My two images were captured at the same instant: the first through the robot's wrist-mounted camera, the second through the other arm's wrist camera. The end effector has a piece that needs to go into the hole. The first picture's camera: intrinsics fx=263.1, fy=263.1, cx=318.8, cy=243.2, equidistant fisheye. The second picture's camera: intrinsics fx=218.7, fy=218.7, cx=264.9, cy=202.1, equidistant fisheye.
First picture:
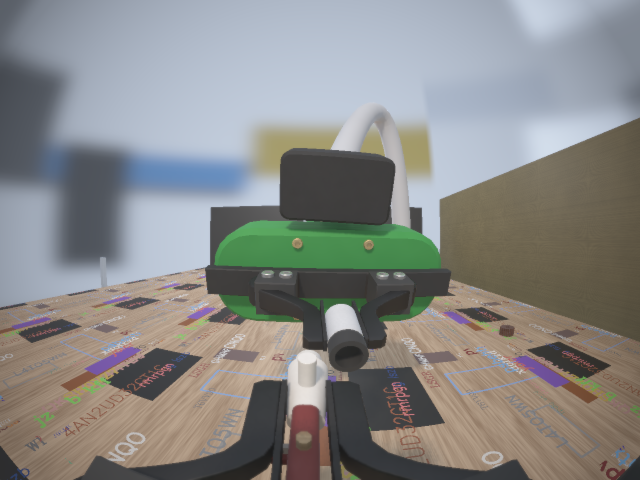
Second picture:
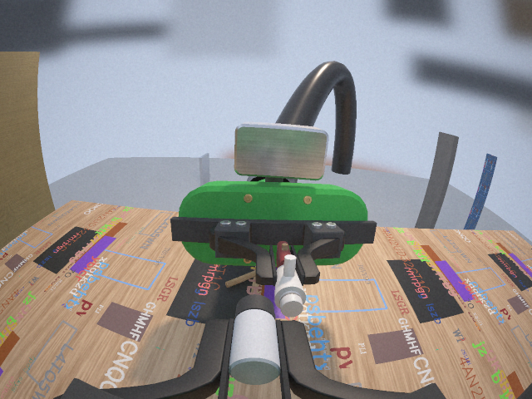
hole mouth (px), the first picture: (349, 357)
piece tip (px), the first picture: (308, 359)
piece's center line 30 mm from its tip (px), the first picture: (304, 449)
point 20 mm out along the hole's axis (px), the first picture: (360, 409)
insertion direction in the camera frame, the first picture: [-0.04, -0.22, 0.97]
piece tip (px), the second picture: (292, 309)
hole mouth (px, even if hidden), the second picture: (255, 309)
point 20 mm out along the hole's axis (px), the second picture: (255, 276)
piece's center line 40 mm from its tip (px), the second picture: (282, 255)
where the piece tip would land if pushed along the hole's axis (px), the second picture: (292, 309)
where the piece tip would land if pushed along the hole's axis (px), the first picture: (308, 358)
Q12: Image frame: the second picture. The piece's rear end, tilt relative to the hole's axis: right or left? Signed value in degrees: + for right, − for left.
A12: 2
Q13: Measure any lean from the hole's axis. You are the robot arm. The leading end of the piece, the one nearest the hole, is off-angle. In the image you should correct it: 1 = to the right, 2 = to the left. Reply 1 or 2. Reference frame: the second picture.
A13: 1
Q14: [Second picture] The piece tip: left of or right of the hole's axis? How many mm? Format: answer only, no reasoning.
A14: right, 11 mm
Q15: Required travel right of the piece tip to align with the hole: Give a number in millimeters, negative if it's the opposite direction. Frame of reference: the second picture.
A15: -11
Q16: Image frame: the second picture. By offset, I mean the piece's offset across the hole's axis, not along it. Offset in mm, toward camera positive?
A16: -2 mm
